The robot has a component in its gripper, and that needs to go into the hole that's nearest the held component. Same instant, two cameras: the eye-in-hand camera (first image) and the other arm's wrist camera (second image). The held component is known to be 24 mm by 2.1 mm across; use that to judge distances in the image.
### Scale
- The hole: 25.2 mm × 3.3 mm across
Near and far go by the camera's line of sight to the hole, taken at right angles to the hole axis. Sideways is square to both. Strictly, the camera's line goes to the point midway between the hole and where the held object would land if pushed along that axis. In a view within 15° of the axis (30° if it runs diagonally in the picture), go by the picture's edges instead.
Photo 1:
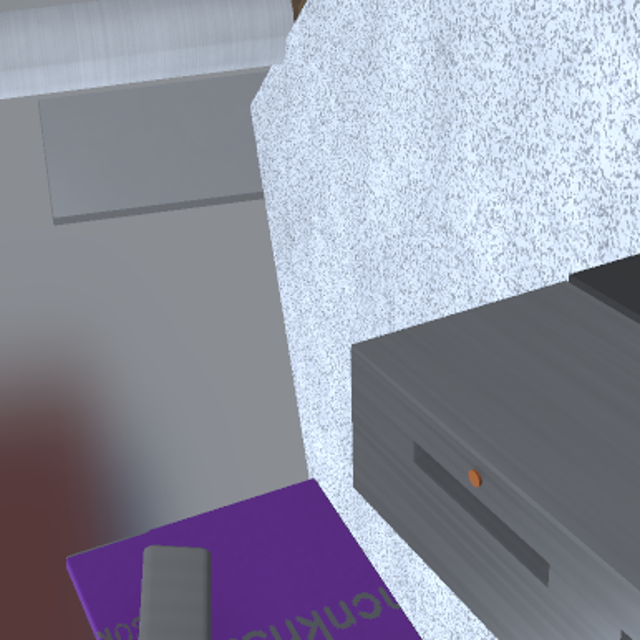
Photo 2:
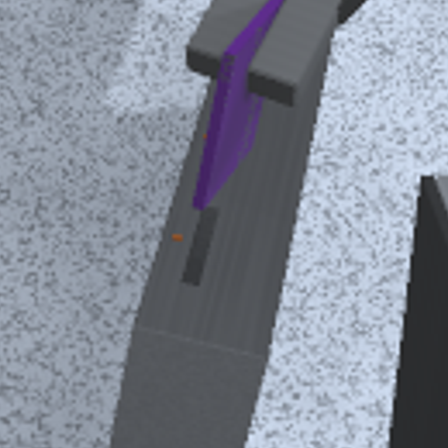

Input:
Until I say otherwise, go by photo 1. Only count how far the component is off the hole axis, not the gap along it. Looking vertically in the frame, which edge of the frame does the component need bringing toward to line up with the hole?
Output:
The top edge
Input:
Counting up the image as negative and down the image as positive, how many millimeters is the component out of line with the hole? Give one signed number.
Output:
+1.4 mm
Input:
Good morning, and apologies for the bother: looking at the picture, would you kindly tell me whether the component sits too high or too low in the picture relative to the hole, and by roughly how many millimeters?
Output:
Too low, by 1.4 mm
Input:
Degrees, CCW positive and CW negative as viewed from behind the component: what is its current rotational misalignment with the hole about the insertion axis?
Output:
-13°
